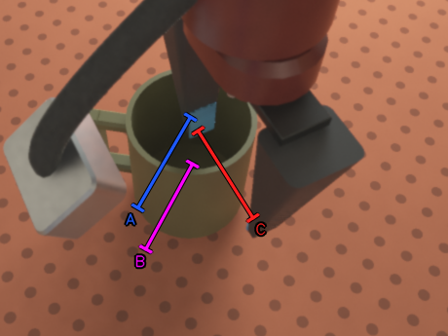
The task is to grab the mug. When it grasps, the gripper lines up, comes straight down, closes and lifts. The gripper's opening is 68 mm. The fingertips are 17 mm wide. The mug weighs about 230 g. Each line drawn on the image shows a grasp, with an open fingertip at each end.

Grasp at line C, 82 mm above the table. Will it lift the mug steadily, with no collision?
Yes
